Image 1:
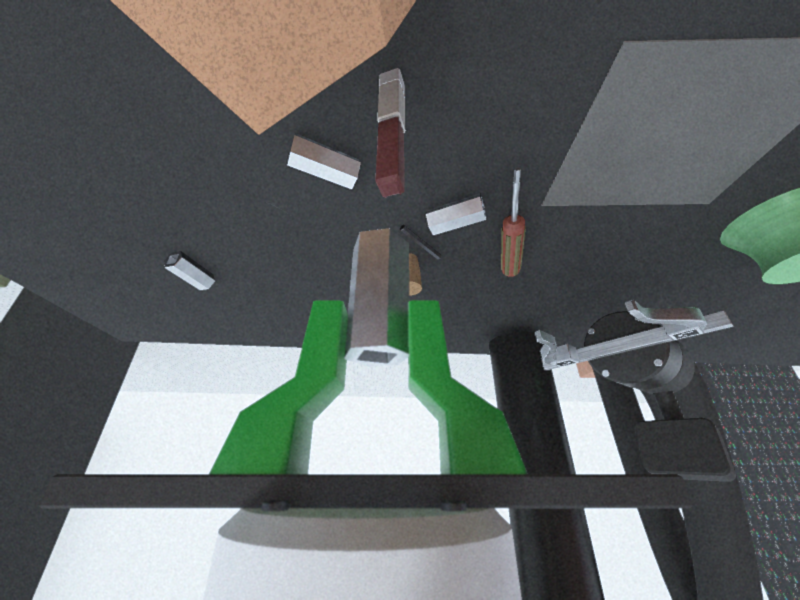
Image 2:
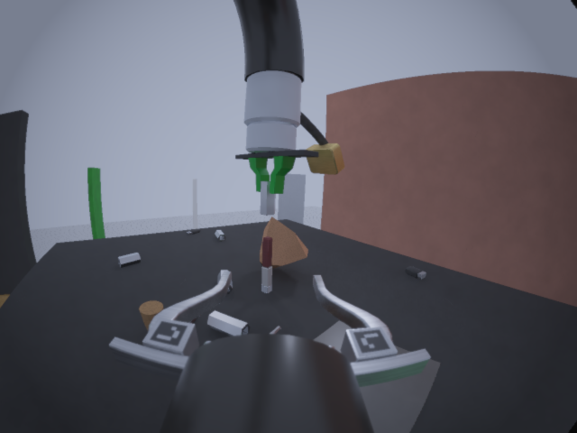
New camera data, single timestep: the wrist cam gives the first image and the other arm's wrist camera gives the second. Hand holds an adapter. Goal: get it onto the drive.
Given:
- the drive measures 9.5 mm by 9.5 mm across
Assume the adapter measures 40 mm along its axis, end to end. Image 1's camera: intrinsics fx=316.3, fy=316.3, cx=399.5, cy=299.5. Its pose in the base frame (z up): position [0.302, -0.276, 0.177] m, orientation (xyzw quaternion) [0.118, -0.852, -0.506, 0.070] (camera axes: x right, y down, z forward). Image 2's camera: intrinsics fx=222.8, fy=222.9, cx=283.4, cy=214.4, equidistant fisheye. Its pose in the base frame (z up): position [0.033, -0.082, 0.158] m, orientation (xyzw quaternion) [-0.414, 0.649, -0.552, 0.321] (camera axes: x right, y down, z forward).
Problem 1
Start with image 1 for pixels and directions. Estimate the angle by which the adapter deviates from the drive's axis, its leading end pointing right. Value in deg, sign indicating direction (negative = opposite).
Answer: 0
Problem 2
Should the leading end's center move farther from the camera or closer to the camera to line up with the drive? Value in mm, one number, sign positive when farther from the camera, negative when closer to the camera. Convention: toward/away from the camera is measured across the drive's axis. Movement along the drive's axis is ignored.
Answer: 1.2
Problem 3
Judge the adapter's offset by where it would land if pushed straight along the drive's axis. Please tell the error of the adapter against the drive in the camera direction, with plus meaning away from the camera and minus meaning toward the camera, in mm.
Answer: -1.2 mm
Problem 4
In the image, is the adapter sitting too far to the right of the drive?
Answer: No
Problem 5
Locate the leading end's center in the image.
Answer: (380, 245)
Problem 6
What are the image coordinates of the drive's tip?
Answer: (390, 189)
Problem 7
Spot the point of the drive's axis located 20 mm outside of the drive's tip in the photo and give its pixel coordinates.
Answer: (389, 228)
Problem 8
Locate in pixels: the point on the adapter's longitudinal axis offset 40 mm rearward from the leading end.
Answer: (376, 356)
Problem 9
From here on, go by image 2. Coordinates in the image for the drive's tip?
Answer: (267, 237)
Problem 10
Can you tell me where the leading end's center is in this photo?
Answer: (267, 214)
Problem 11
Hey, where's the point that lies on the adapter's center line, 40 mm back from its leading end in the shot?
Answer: (268, 181)
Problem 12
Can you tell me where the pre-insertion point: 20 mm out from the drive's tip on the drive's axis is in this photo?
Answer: (268, 221)
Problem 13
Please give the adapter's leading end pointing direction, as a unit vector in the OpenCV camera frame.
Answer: [-0.04, 0.98, 0.18]
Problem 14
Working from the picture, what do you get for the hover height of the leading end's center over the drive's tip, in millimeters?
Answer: 29.2 mm
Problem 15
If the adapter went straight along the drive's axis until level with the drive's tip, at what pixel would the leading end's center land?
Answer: (267, 236)
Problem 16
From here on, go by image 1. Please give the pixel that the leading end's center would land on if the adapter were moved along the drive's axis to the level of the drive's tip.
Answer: (382, 186)
